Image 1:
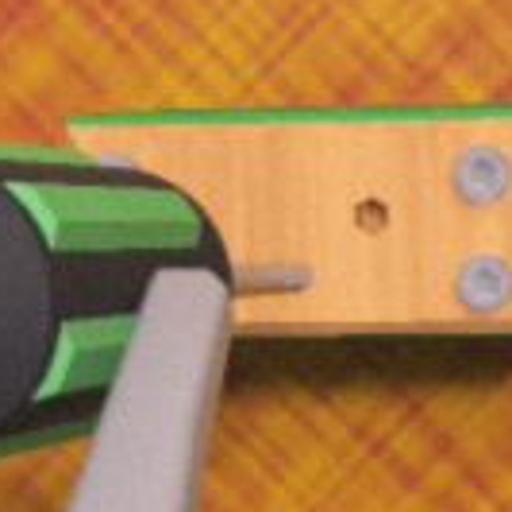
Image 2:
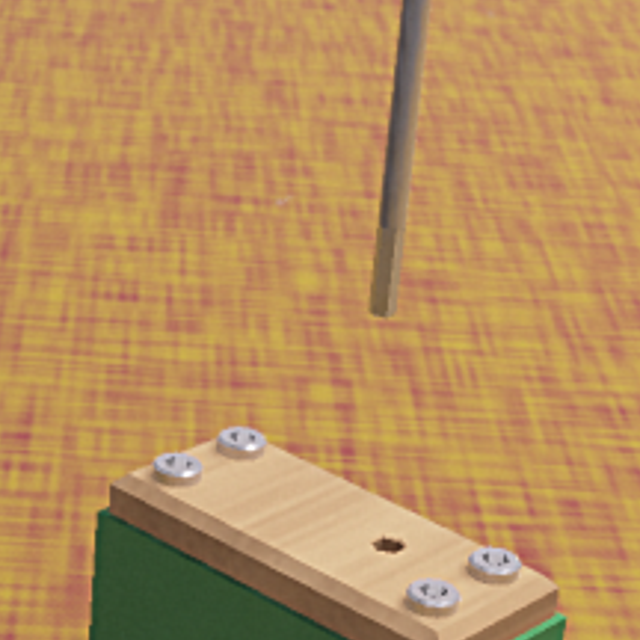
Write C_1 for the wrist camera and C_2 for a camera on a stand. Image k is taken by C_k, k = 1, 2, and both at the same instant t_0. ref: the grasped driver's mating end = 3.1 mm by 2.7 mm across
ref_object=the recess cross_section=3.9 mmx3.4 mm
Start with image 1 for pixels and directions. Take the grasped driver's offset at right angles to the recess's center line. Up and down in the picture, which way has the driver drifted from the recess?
Down

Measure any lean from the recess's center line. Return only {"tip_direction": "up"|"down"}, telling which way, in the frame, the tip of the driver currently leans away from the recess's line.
{"tip_direction": "down"}

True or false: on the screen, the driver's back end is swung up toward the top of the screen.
True

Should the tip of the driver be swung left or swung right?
It should be swung left.

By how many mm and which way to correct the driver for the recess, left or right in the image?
2.0 mm right

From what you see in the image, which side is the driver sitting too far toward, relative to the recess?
The left

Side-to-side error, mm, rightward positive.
-2.0 mm
